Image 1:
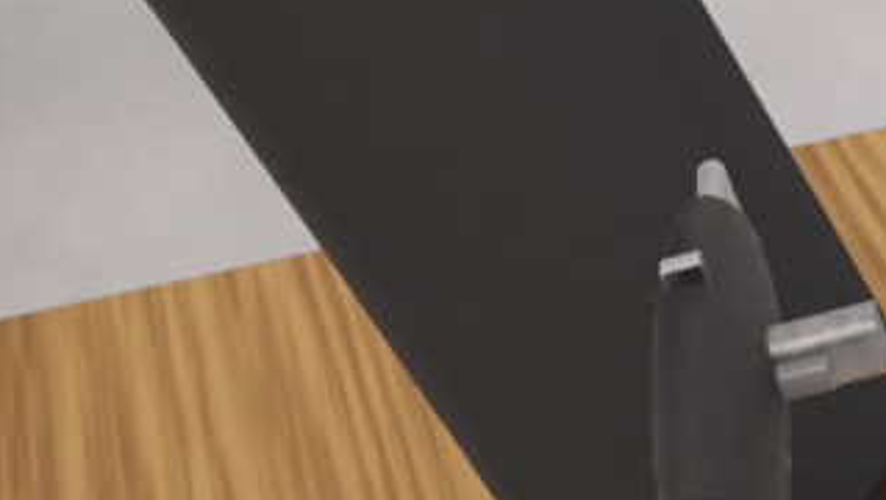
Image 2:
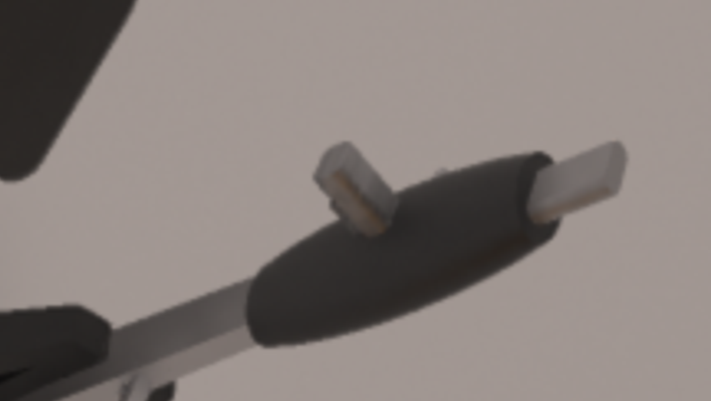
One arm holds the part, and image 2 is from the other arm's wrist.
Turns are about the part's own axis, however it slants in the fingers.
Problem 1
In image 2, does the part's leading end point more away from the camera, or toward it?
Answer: toward
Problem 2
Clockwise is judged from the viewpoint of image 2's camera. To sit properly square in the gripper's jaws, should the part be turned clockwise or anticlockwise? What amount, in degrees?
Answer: anticlockwise, 18.2°
